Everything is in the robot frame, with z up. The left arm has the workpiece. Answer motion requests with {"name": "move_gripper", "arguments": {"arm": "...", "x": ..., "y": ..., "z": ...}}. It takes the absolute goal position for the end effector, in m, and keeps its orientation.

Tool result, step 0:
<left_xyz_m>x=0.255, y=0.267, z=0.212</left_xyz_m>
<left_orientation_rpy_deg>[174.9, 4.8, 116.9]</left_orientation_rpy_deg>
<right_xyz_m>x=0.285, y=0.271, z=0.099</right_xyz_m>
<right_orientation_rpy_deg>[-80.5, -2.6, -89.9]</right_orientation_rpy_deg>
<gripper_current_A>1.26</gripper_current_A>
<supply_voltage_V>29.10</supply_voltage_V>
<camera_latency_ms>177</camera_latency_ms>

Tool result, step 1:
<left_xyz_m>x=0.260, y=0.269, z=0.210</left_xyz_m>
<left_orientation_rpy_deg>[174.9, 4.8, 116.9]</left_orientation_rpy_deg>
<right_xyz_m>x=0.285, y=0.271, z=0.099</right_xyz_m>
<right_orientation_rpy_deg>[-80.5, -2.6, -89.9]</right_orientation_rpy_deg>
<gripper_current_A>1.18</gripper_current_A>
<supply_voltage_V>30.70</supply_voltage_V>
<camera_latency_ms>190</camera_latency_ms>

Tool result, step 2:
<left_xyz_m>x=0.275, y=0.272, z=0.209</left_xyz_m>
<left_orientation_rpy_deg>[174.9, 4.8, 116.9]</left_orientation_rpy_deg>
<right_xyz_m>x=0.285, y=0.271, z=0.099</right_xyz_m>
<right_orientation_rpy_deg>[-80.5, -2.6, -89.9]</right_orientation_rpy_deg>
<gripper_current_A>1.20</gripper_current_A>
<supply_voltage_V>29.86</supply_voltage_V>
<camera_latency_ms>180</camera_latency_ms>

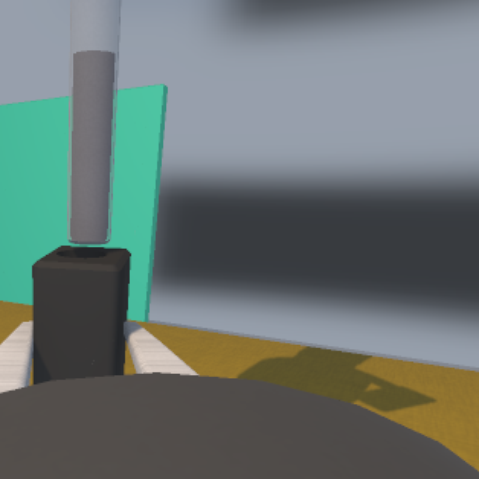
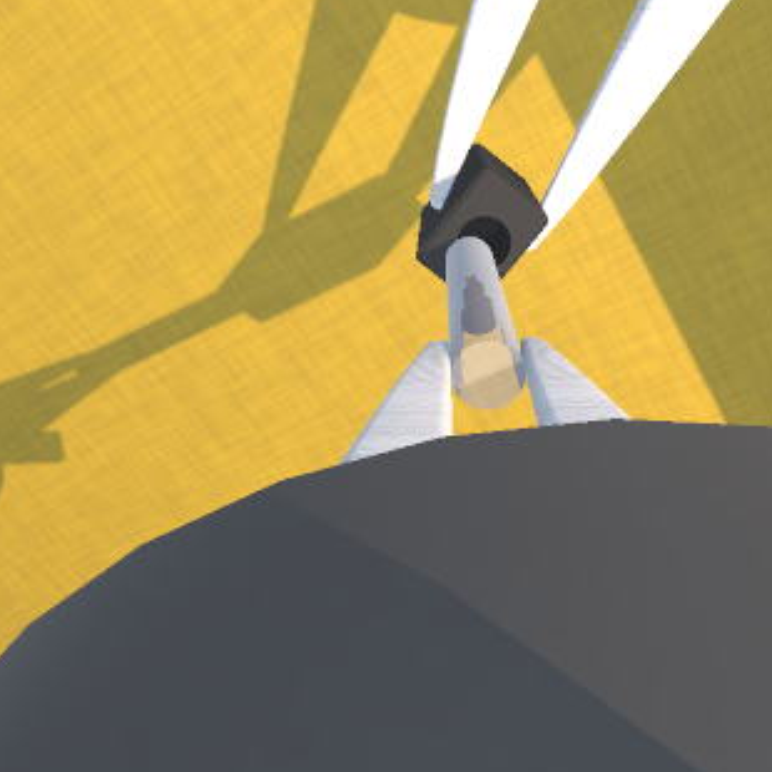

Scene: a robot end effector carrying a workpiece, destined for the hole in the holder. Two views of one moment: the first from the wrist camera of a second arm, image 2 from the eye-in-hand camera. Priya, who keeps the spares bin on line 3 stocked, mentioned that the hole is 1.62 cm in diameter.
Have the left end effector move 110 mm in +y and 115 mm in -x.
{"name": "move_gripper", "arguments": {"arm": "left", "x": 0.160, "y": 0.382, "z": 0.209}}
